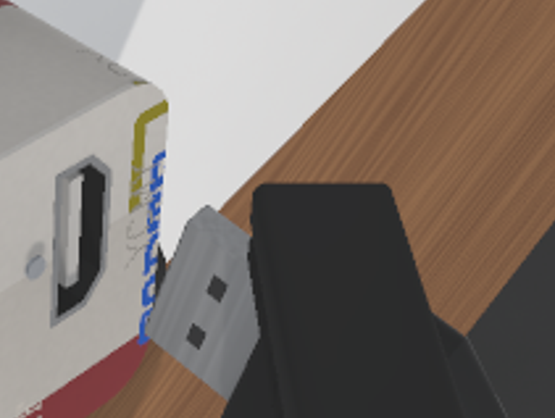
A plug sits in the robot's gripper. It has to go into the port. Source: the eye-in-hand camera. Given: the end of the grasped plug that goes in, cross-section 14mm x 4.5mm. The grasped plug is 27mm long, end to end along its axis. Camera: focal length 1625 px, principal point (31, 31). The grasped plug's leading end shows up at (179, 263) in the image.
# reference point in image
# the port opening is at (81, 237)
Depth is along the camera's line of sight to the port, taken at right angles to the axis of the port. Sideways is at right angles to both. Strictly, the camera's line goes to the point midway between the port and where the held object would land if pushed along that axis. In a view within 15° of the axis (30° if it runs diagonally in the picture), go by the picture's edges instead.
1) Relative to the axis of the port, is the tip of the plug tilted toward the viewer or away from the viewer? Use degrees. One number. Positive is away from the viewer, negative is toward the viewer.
-15

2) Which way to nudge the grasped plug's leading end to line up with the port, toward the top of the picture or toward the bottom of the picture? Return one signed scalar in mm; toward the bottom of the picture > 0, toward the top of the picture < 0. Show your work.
Tip at (179, 263), port at (81, 237)
Gap along the axis ≈ 9.0 mm
Pushed straight in, it lands at (97, 208)
Its miss has a component of 32.8 px toward the top of the picture
Scale that way ≈ 12.39 px/mm
Offset = 32.8 / 12.39 = 2.6 mm
=> 2.6

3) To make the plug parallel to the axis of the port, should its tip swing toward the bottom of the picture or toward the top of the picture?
Down
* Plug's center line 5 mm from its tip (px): (230, 302)
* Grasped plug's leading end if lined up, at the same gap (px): (162, 292)
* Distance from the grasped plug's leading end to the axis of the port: 2.7 mm
